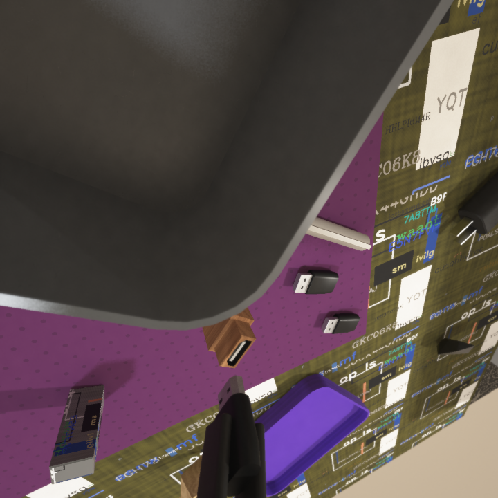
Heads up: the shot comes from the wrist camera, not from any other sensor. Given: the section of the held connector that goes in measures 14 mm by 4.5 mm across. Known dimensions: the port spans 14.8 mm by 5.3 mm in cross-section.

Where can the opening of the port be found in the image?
[238, 353]
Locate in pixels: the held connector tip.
[228, 387]
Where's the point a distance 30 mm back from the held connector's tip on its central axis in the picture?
[240, 477]
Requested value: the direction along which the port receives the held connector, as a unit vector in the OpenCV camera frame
[-0.33, -0.45, 0.83]
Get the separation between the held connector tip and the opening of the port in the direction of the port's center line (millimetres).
7.9 mm
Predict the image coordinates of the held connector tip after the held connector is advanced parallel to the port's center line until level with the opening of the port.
[223, 370]
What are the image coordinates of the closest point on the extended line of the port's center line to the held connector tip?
[244, 369]
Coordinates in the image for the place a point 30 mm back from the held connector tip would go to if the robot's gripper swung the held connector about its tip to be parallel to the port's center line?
[255, 477]
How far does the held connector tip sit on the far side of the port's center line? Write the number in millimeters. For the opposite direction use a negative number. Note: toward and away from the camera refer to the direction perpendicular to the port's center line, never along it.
6.8
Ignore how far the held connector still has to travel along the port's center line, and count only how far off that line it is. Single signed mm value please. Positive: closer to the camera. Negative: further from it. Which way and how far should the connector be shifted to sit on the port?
6.8
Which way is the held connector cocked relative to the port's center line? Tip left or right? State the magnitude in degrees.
right, 7 degrees
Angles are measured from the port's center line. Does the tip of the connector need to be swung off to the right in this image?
No.
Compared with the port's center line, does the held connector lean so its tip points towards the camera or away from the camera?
away
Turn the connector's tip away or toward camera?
toward
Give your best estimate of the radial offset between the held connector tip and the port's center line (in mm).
10.5 mm
